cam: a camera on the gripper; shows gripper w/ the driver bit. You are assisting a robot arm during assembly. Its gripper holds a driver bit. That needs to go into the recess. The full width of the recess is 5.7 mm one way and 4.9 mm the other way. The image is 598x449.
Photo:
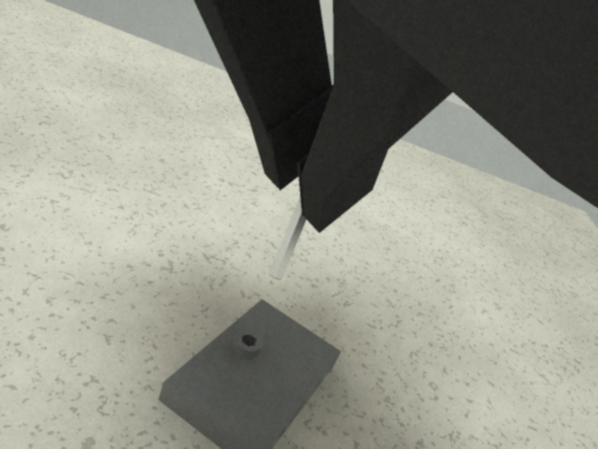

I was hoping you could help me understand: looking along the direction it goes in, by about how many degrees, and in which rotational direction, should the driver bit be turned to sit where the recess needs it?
10° counterclockwise

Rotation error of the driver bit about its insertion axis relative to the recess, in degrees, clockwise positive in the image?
+10

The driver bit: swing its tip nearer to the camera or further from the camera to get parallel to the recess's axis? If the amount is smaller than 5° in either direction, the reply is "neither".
further

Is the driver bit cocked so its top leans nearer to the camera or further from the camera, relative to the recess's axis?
further

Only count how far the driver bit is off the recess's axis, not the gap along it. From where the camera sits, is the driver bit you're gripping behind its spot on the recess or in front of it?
Behind

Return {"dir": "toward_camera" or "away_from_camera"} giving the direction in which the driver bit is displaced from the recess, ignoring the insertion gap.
{"dir": "away_from_camera"}
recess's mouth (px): [249, 340]
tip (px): [275, 275]
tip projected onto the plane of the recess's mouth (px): [250, 338]
